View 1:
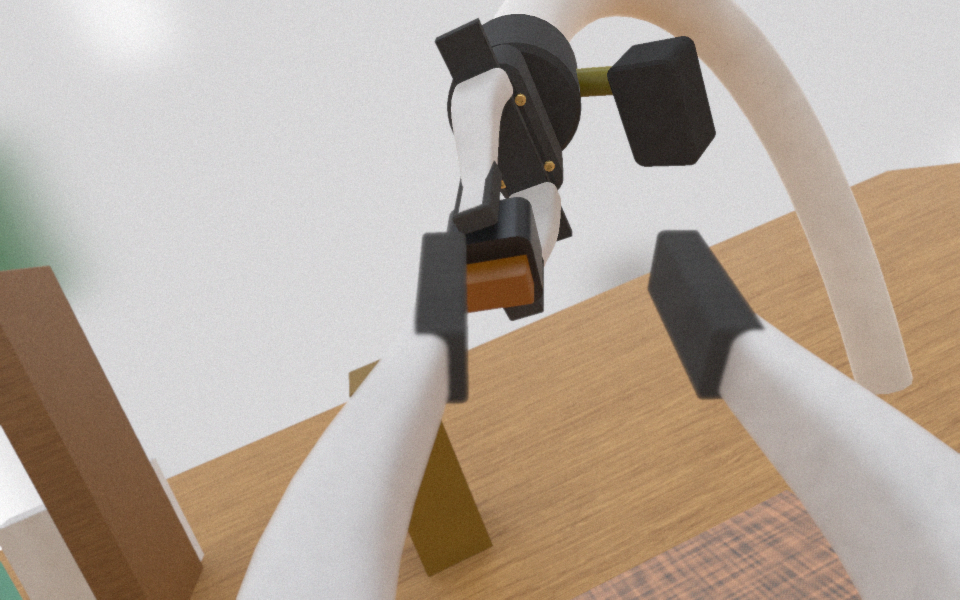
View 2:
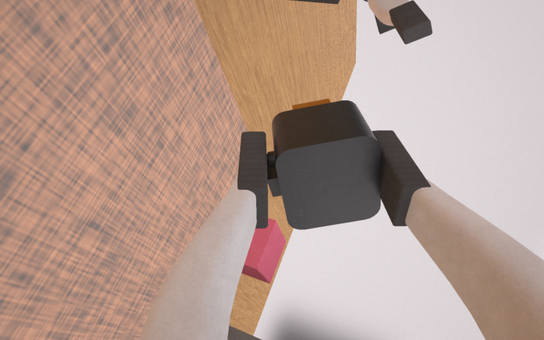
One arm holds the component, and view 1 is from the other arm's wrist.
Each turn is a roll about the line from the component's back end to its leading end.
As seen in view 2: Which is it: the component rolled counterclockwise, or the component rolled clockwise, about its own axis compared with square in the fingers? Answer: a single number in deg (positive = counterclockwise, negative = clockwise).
+11

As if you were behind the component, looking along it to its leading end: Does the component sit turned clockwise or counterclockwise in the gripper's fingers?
Counterclockwise

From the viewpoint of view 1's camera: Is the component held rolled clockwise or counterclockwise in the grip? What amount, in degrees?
Clockwise, 11°
